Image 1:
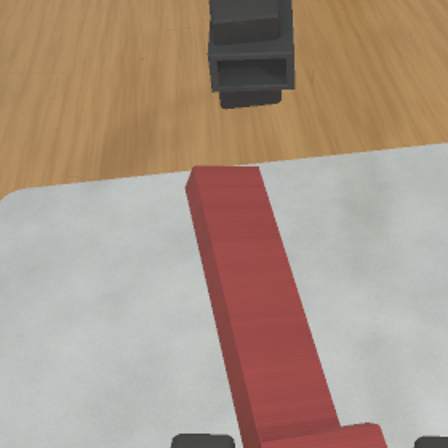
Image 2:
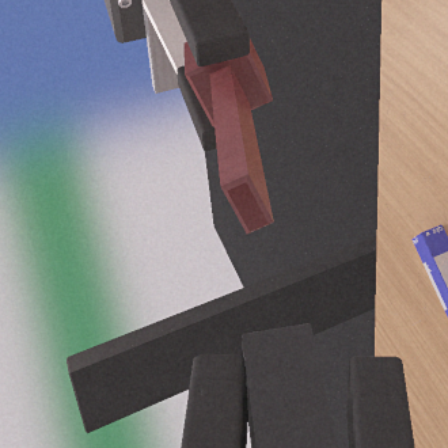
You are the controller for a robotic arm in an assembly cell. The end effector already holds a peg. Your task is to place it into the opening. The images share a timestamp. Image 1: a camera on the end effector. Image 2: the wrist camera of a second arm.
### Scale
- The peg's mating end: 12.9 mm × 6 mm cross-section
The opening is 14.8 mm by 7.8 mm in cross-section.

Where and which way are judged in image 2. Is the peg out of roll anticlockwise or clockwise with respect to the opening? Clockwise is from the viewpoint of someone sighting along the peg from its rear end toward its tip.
Clockwise
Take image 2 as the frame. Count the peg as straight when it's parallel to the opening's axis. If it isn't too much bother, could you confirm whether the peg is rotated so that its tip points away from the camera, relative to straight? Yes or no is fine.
No
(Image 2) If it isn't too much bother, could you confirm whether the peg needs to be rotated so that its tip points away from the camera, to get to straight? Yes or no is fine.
Yes
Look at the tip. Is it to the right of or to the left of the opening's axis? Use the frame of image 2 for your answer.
Left
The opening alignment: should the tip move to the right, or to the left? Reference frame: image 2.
Right
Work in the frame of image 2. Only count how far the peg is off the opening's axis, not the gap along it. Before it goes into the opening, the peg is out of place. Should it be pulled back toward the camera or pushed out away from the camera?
Pushed out
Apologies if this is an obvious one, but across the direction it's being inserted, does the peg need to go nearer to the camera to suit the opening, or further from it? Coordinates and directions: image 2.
further
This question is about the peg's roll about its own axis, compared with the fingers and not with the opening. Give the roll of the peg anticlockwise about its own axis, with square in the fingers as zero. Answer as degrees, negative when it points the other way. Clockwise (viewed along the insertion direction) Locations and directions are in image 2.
-22
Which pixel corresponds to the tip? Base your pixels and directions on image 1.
[221, 173]
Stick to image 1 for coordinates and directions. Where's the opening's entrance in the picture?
[252, 73]
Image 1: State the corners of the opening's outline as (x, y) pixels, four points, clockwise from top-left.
[216, 61], [286, 59], [287, 85], [219, 87]
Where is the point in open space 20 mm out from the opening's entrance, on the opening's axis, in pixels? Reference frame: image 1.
[251, 144]
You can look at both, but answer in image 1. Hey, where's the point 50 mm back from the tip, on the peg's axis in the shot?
[293, 441]
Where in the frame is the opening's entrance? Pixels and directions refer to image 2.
[276, 357]
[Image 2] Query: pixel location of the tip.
[248, 207]
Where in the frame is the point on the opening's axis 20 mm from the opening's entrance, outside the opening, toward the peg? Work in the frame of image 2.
[259, 257]
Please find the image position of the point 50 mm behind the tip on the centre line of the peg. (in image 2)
[230, 93]
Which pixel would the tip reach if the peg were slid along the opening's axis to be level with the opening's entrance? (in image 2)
[269, 340]
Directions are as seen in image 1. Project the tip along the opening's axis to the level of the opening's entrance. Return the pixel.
[225, 70]
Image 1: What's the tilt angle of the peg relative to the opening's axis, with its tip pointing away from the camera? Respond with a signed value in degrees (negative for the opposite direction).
0
